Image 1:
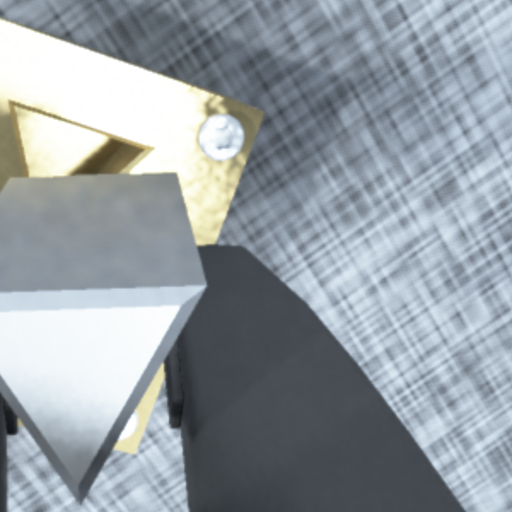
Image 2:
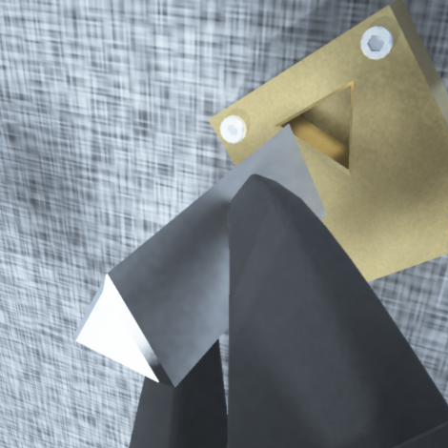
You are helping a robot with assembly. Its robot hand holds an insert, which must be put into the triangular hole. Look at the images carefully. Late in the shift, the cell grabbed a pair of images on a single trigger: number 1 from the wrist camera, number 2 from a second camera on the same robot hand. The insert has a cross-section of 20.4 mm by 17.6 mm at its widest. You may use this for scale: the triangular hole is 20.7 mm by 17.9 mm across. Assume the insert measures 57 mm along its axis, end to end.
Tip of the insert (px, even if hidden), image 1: [95, 220]
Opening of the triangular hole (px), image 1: [69, 167]
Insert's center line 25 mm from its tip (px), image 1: [88, 268]
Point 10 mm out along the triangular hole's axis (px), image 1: [78, 180]
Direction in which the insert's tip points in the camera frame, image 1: [0.03, -0.32, 0.95]
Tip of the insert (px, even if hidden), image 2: [287, 173]
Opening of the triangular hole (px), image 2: [324, 128]
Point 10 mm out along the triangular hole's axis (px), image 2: [313, 140]
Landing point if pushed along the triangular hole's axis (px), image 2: [326, 133]
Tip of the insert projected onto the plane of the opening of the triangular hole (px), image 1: [64, 174]
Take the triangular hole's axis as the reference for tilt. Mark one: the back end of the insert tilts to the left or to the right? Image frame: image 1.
left
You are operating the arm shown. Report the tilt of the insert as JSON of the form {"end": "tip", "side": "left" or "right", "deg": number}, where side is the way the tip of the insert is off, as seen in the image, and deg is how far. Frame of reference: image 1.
{"end": "tip", "side": "right", "deg": 11}
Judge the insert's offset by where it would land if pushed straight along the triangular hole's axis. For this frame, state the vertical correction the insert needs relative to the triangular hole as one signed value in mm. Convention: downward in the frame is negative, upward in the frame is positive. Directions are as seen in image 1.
+1.0 mm
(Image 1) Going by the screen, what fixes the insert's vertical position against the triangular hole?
Bring it higher
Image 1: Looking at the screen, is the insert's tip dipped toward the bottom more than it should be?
Yes
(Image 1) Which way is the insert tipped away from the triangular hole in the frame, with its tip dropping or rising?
dropping
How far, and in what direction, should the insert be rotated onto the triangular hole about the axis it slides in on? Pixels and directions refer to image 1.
21 degrees clockwise
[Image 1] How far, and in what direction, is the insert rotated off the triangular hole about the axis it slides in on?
21 degrees counterclockwise
